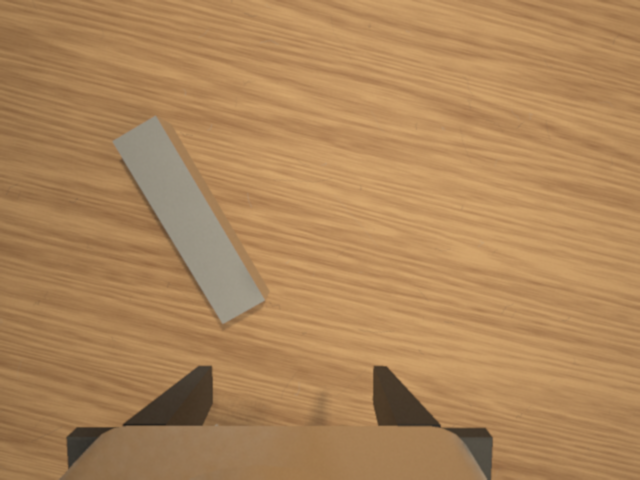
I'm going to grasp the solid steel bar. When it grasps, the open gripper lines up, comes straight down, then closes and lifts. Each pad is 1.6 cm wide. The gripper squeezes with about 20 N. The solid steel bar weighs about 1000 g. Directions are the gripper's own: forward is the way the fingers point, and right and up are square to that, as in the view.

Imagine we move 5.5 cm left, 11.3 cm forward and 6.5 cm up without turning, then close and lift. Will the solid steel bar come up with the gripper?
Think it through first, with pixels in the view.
Open fingertips: [172, 216] and [270, 216]
Their height above the table: 2.3 cm
Way in: a finger hits the solid steel bar at [164, 226].
Answer: No.

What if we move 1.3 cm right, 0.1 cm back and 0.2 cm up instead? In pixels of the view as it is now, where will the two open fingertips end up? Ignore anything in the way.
[243, 379] and [404, 380]

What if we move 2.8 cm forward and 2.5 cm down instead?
[228, 408] and [364, 409]

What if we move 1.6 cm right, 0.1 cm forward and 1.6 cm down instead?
[253, 419] and [411, 419]

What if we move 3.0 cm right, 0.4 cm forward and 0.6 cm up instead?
[287, 366] and [443, 366]

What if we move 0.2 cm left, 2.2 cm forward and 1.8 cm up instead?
[220, 325] and [363, 326]

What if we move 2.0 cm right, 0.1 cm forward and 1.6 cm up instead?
[260, 345] and [421, 345]

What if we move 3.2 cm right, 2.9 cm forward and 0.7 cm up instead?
[294, 342] and [431, 343]
